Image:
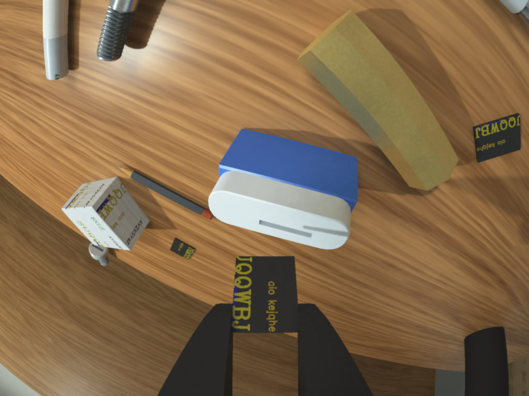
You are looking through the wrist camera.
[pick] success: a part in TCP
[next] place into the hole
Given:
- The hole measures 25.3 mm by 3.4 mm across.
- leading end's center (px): [265, 257]
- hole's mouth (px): [285, 228]
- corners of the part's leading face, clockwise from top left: [236, 255], [294, 255], [294, 258], [236, 258]
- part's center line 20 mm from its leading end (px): [265, 302]
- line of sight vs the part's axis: 59°
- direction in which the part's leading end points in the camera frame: [0.00, -0.72, 0.70]

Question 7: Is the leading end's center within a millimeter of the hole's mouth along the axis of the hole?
no
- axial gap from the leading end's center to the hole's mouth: 18.7 mm
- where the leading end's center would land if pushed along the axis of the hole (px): [275, 223]
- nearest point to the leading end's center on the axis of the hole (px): [276, 262]
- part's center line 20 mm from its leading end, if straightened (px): [252, 300]

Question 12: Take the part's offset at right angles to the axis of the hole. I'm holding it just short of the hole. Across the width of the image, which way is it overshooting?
To the left.

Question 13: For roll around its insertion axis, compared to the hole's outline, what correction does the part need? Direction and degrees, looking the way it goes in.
Clockwise 6°

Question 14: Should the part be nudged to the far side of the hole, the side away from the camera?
Yes

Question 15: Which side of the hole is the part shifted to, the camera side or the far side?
The camera side, 1.9 mm.
